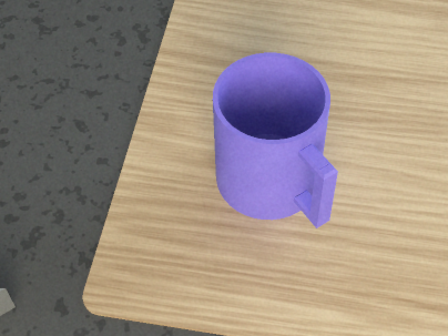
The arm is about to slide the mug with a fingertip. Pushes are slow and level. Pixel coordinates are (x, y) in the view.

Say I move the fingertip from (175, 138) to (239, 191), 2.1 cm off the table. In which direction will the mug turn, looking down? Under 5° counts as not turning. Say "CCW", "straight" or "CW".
CCW
